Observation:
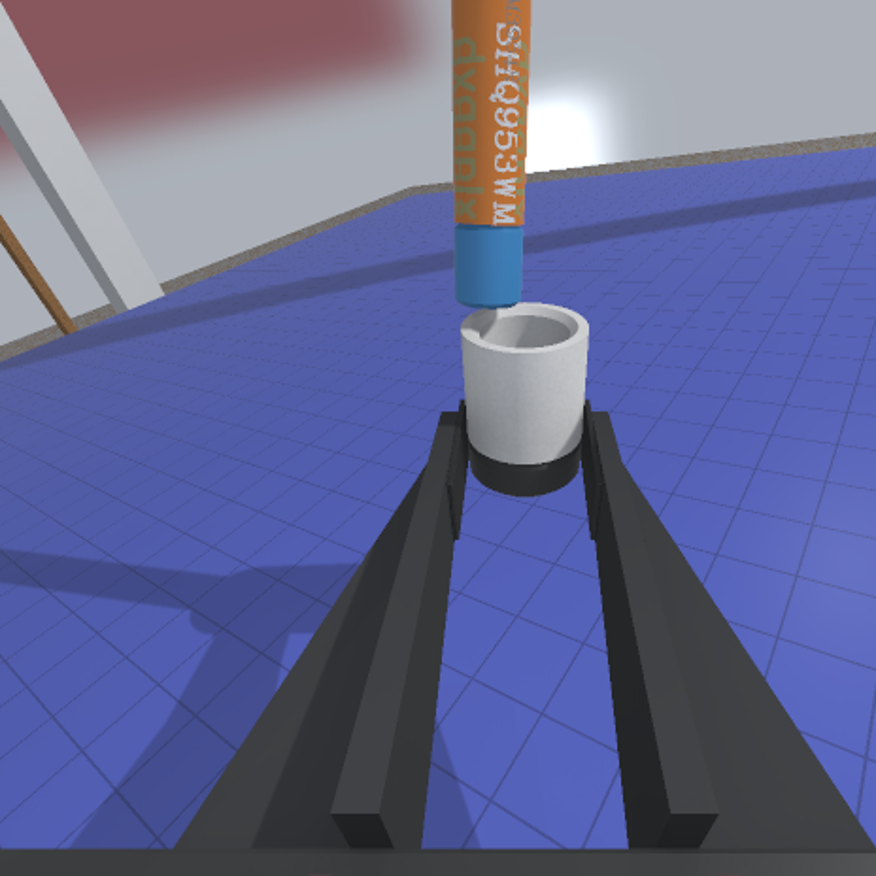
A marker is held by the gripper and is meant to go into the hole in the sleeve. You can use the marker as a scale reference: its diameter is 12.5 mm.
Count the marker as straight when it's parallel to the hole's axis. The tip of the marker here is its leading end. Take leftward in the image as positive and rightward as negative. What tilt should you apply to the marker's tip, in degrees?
-2.6°

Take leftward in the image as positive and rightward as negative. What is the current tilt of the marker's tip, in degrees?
2.6°

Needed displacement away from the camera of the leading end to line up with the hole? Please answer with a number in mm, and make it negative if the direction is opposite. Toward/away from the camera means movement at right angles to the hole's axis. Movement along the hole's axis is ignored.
-4

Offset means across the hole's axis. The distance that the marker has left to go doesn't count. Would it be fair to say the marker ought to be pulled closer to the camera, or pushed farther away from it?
pulled

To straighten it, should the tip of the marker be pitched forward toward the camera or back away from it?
The tip should be pitched back away from the camera.

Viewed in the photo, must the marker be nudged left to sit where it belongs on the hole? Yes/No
No

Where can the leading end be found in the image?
(488, 303)

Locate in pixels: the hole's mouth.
(524, 325)

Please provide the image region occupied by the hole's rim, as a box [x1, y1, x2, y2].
[478, 308, 570, 344]

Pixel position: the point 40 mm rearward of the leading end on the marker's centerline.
(491, 51)

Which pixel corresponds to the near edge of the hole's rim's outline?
(526, 344)

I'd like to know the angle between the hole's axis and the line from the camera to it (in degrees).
67.4 degrees

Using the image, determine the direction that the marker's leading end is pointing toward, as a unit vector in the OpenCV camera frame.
[-0.04, 0.91, 0.41]

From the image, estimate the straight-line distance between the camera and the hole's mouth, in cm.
10.7 cm

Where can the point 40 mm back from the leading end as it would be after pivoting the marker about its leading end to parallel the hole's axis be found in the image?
(478, 45)

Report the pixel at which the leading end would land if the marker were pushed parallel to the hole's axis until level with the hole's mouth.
(488, 318)
